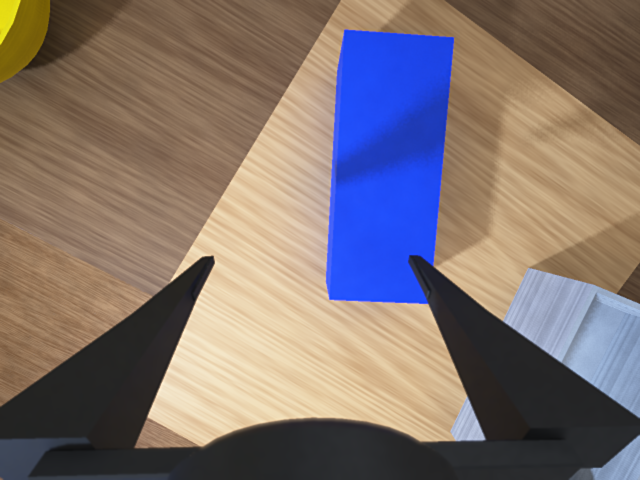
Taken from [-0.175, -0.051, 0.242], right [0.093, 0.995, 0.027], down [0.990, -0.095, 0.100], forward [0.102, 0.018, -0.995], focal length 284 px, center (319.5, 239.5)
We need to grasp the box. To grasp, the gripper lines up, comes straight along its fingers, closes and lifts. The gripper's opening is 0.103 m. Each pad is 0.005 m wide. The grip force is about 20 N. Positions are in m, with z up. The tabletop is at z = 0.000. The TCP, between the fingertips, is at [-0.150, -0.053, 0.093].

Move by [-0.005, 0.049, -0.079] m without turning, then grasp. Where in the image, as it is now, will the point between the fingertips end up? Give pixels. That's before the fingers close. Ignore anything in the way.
[371, 230]

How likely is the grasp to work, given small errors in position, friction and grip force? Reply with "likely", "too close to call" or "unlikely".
likely

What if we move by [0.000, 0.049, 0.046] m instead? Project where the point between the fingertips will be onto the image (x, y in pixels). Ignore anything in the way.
[442, 266]

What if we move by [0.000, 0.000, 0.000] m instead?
[312, 258]
